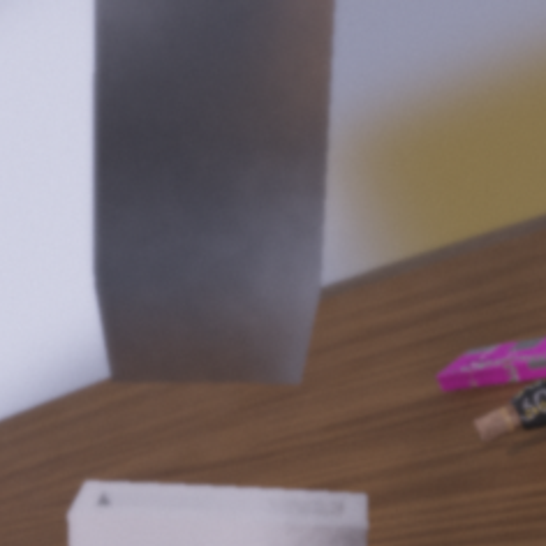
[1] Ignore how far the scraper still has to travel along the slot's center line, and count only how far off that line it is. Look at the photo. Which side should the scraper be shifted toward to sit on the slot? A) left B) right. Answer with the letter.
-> B

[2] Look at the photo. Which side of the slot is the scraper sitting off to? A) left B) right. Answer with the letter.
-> A

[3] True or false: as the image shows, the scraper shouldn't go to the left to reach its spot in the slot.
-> True

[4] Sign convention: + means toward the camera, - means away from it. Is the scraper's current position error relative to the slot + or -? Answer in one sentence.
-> The error is -.

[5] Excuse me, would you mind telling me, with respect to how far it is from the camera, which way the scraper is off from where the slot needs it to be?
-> Too far from the camera
